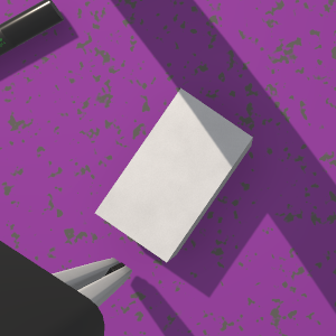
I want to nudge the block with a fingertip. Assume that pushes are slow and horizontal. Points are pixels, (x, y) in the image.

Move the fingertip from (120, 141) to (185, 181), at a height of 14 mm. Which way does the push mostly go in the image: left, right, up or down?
right

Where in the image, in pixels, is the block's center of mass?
(178, 176)

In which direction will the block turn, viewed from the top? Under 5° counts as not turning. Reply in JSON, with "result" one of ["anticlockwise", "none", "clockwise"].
{"result": "none"}
